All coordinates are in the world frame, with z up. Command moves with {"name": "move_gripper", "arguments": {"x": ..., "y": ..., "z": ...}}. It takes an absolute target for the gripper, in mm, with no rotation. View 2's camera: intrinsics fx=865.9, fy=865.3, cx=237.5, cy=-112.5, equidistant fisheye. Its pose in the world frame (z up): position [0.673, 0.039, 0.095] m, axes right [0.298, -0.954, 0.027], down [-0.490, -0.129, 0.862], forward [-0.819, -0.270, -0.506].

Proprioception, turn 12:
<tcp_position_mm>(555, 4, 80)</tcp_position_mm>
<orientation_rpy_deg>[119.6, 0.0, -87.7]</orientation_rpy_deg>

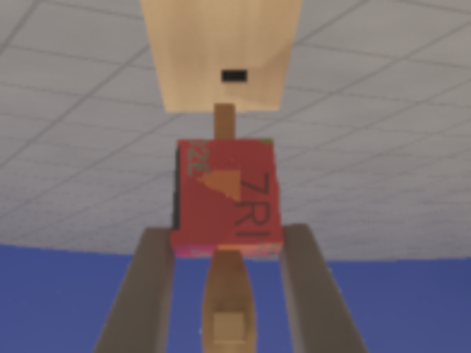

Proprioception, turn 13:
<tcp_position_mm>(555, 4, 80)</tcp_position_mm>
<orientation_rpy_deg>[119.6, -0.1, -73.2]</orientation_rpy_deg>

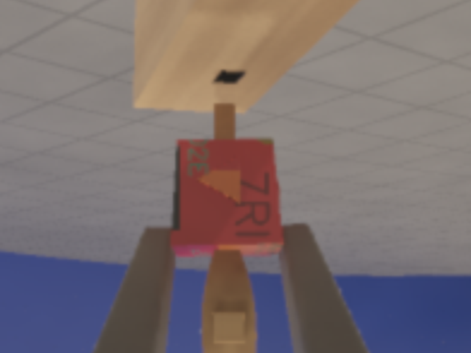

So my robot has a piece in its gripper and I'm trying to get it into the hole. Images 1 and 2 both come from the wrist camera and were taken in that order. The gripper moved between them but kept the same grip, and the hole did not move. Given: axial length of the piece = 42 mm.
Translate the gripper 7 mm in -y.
{"name": "move_gripper", "arguments": {"x": 555, "y": -3, "z": 80}}
